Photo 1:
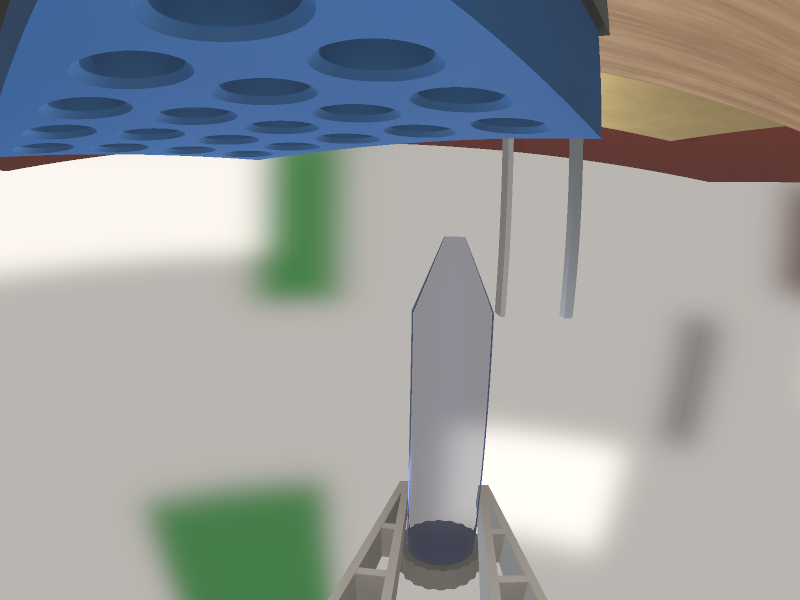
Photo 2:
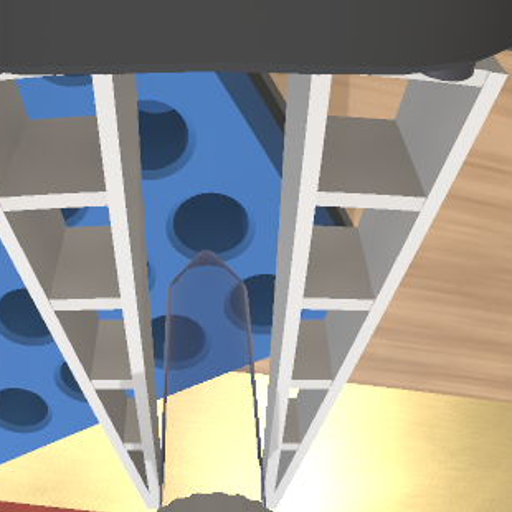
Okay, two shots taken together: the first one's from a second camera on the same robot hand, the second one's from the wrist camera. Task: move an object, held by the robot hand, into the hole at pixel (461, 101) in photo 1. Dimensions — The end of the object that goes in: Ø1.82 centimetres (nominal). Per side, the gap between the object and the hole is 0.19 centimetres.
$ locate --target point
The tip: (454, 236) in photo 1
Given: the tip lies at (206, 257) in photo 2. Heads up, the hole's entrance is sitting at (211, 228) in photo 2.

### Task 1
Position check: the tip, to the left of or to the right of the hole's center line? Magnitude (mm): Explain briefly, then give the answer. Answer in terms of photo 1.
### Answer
Tip at (454, 236), hole at (461, 101)
Gap along the axis ≈ 33.6 mm
Pushed straight in, it lands at (458, 84)
Its miss has a component of 3.0 px to the left
Scale that way ≈ 4.29 px/mm
Offset = 3.0 / 4.29 = 0.7 mm
Answer: Left, 0.7 mm

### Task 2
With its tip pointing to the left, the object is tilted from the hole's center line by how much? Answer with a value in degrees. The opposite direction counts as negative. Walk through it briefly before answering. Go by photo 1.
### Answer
Tip at (454, 236)
50 mm back along its center line: (446, 449)
If it were straight, that would be at (442, 443)
The difference has a component of 4.5 px to the right
At about 4.11 px/mm, that's 4.5 / 4.11 = 1.1 mm
Its tail end leans asin(1.1 / 50) = 1° that way, so its tip points to the left
Answer: 1

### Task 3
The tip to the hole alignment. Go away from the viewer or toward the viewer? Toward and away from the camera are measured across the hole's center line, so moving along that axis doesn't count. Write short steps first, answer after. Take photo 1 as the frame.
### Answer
Photo 1: tip at (454, 236), hole at (461, 101)
Photo 2: tip at (206, 257), hole at (211, 228)
Let g be the gap along the axis, d the offset away from photo 1's camera, and s the offset to the right in photo 1
s ≈ -0.7 mm
In photo 1 it looks 29.0 mm out along the axis: 0.97 g + 0.25 d = 29.0
In photo 2 it looks 7.2 mm out along the axis: 0.57 g + 0.82 d - 0.03 s = 7.2
Solving: g = 33.7 mm, d = -14.7 mm
Answer: Away
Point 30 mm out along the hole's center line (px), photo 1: (458, 218)
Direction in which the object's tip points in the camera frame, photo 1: [0.01, -0.99, -0.16]
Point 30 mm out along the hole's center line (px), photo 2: (210, 294)
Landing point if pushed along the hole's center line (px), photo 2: (206, 185)
